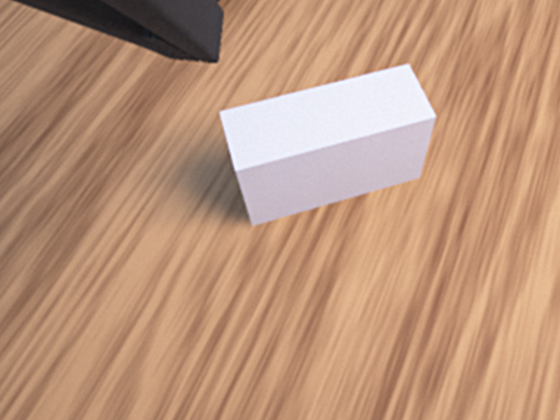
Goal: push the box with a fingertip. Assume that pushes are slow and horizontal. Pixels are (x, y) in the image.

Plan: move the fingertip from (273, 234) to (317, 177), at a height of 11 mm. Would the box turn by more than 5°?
Yes.
